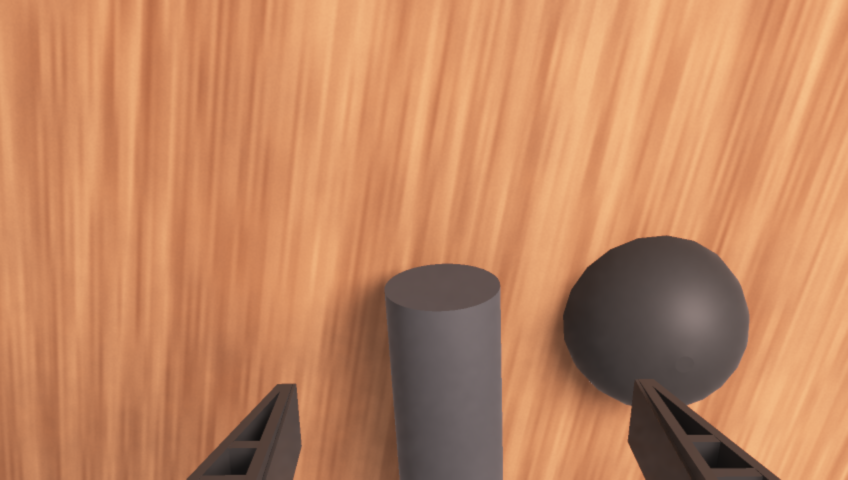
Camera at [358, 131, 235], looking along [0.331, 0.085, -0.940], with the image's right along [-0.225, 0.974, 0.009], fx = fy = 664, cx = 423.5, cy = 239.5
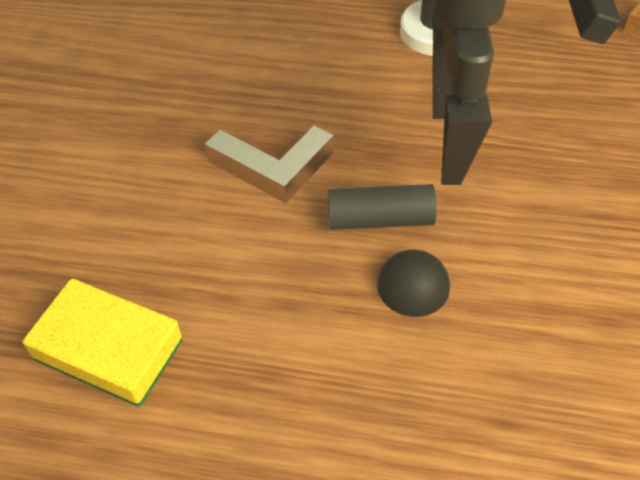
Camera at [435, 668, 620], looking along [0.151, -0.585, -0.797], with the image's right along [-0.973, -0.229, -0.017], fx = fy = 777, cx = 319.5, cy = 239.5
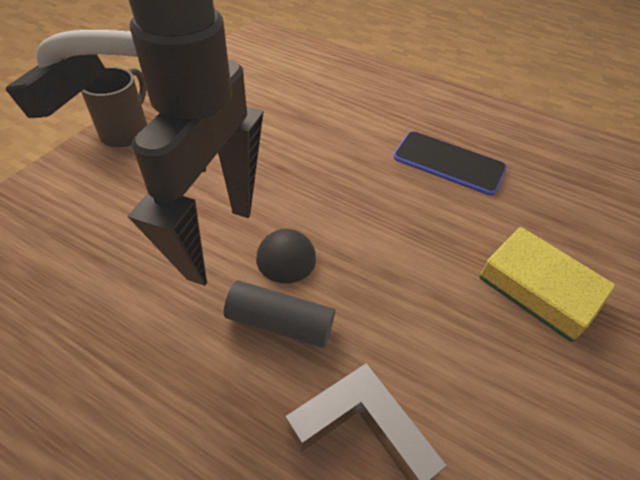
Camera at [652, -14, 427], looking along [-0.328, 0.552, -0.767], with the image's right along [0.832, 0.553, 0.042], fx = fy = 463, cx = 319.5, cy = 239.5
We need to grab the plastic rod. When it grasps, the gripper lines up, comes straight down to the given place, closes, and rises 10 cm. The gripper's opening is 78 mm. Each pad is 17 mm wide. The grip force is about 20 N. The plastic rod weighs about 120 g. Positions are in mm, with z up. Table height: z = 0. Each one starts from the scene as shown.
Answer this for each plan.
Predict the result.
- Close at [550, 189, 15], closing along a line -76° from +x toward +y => It's held firmly, and lifts cleanly.
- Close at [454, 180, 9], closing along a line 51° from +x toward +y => It slips out as the fingers close.
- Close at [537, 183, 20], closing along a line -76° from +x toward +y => It's held firmly, and lifts cleanly.
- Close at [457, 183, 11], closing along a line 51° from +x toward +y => It slips out as the fingers close.
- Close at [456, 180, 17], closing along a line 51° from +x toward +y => It slips out as the fingers close.
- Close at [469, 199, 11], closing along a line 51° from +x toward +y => A finger hits the plastic rod on the way in.
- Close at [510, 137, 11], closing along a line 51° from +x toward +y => A finger hits the plastic rod on the way in.
